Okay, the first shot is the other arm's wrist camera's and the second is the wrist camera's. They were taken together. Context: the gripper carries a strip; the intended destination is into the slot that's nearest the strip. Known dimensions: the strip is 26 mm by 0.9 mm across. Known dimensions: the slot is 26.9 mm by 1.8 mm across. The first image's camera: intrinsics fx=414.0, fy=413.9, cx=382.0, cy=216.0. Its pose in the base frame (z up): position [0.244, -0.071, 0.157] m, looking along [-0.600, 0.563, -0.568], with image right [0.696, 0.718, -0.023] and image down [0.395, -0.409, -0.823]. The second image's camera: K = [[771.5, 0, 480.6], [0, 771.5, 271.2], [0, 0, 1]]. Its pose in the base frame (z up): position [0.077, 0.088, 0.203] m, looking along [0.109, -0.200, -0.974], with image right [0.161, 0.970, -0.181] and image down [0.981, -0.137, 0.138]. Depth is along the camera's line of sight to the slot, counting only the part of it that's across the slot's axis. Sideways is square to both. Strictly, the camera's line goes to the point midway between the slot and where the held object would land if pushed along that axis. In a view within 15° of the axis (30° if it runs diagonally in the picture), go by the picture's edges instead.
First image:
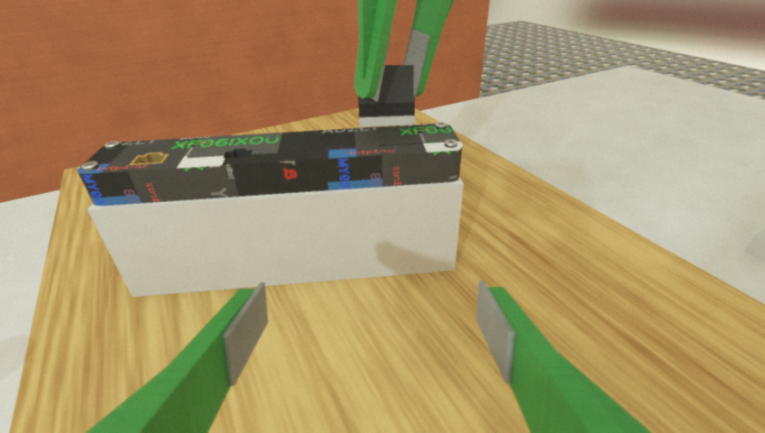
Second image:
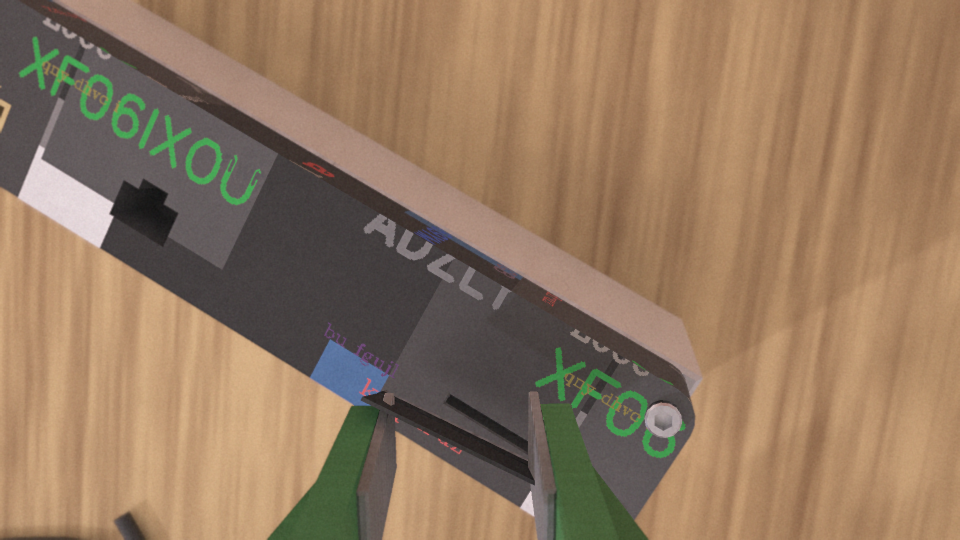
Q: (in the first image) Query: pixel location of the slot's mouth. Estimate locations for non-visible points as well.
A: (407, 143)
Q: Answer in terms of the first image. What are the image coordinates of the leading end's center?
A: (387, 125)
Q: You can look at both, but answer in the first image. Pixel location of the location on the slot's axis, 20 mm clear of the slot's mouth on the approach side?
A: (408, 102)
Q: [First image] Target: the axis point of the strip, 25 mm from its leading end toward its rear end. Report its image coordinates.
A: (386, 67)
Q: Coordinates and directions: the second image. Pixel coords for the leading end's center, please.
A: (455, 427)
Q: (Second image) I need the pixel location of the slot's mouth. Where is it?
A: (512, 438)
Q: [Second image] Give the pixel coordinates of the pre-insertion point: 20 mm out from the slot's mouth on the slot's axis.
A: (494, 484)
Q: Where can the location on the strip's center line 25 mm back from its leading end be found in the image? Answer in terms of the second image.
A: (450, 441)
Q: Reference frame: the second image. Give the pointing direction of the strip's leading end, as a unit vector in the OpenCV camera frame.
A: [0.00, 0.13, 0.99]
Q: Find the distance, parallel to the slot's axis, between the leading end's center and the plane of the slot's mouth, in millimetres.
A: 9.4 mm
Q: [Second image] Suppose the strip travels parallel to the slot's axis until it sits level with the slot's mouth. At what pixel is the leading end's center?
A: (467, 409)
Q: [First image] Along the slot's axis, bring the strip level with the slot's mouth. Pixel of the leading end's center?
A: (387, 144)
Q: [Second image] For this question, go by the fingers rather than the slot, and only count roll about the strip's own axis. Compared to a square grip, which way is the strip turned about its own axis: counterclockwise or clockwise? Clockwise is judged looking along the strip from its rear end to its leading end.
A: Clockwise
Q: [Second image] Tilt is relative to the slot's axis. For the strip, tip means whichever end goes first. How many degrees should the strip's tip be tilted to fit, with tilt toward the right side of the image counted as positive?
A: 2°
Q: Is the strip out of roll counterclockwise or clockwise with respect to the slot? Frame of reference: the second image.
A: Counterclockwise
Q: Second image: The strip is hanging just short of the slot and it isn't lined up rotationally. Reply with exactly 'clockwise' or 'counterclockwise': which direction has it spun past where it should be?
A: counterclockwise
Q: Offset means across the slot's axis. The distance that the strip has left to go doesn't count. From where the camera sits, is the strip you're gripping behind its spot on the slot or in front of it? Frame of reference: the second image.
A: In front
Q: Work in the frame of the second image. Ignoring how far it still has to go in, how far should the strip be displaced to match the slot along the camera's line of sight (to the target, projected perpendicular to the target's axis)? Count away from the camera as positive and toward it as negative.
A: +0.8 mm
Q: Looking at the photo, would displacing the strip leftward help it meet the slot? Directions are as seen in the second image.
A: No
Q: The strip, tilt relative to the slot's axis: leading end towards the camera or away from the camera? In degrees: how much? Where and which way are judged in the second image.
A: Away, 18 deg
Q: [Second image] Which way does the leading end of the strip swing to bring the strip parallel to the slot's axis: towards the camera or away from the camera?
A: Towards
